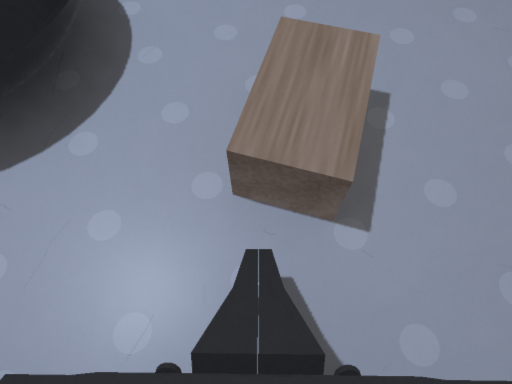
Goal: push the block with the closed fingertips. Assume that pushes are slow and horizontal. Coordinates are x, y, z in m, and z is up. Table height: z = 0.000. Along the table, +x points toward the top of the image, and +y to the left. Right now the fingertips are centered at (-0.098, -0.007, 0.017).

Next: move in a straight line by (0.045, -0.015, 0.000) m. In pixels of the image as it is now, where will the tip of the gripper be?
(291, 167)

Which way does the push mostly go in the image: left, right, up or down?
up

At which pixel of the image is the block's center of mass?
(306, 115)

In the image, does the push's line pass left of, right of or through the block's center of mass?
Through it

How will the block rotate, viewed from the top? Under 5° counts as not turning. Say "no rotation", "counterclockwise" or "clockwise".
no rotation

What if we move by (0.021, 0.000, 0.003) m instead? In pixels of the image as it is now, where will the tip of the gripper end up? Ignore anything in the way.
(258, 214)

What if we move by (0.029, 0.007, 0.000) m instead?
(242, 200)

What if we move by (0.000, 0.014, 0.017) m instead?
(215, 255)

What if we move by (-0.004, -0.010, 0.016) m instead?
(287, 269)
